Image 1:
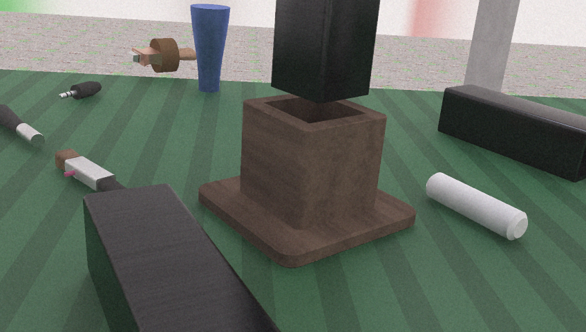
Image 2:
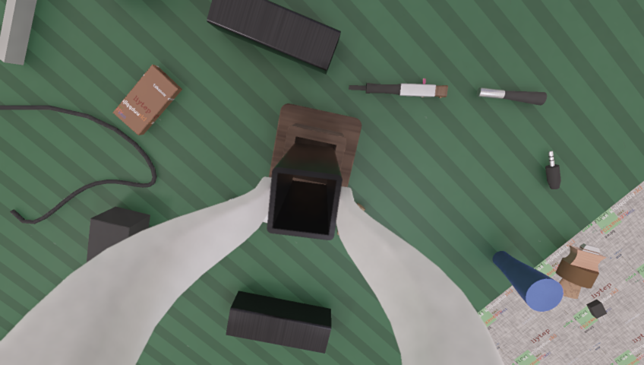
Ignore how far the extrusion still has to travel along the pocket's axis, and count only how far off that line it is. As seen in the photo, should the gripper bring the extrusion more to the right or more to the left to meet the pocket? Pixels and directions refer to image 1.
It should bring it more to the left.
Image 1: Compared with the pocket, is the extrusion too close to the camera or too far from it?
Too far
